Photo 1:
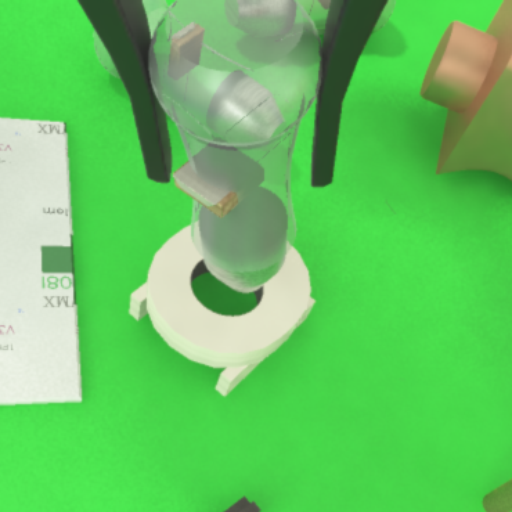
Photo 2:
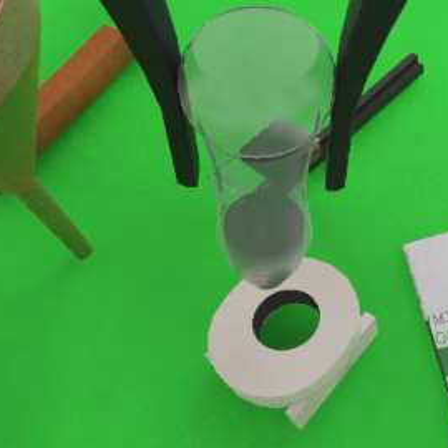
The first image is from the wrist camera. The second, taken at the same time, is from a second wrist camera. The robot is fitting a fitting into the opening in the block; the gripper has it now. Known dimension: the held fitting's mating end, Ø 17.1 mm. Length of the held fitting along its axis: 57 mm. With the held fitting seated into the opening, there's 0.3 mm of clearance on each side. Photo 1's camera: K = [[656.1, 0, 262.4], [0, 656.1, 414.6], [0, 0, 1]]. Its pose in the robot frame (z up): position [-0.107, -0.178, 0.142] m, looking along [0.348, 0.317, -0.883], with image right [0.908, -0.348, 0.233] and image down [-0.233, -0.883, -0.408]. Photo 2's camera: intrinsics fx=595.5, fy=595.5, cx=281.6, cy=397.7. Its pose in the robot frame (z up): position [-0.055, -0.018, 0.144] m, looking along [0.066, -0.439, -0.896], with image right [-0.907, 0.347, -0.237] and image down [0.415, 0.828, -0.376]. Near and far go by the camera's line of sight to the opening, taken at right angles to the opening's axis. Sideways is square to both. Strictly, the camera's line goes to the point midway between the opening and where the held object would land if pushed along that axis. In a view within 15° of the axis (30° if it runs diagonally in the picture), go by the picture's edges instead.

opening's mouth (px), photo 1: [227, 284]
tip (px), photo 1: [245, 274]
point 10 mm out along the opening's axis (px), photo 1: [235, 258]
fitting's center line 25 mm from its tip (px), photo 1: [242, 192]
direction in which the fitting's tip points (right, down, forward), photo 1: [0.00, 0.40, 0.92]
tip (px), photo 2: [266, 273]
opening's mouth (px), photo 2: [285, 319]
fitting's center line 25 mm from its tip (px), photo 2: [262, 199]
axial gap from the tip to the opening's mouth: 12 mm
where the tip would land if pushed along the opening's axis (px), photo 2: [278, 300]
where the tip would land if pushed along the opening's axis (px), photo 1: [234, 306]
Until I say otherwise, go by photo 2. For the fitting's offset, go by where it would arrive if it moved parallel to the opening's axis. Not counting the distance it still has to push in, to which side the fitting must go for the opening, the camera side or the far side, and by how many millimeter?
To the camera side, 6 mm.
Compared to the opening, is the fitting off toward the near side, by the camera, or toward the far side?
Toward the far side, 6 mm.
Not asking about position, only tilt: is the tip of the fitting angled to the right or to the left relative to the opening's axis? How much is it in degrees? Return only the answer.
13 degrees left
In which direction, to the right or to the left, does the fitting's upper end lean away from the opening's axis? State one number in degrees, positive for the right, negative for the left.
13
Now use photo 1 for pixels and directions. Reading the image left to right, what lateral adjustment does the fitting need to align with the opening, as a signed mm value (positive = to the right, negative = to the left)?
-3 mm
